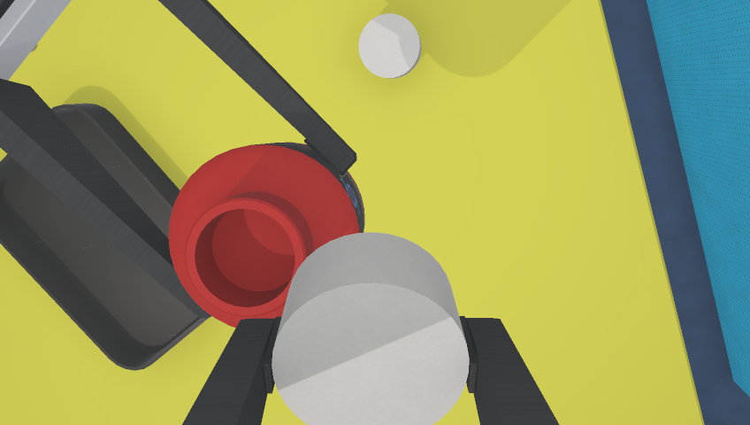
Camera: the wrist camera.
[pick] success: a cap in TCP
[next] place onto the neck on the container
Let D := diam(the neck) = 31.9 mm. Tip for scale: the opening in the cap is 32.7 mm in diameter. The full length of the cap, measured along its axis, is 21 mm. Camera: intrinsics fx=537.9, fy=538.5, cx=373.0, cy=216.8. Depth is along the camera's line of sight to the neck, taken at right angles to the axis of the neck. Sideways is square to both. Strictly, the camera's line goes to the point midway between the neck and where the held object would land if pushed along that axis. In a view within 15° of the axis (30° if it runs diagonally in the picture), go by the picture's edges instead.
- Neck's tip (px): x=244, y=258
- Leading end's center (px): x=370, y=306
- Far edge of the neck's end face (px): x=218, y=308
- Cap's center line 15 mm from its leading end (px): x=370, y=348
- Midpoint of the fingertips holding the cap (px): x=370, y=329
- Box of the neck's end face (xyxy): [186, 200, 303, 314]
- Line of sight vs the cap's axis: 33 degrees
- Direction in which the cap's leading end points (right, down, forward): [-0.01, -0.40, 0.92]
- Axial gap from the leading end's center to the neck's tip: 21.2 mm
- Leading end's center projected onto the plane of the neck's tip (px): x=372, y=280
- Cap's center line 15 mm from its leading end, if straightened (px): x=368, y=331
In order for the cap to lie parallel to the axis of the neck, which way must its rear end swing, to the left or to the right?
Left
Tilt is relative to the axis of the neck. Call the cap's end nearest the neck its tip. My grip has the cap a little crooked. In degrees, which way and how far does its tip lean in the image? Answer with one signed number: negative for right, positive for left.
8°
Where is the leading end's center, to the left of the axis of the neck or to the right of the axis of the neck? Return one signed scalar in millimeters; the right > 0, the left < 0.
31.7
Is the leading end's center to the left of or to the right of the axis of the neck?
Right
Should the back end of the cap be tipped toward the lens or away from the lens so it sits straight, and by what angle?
Toward the lens, 12°
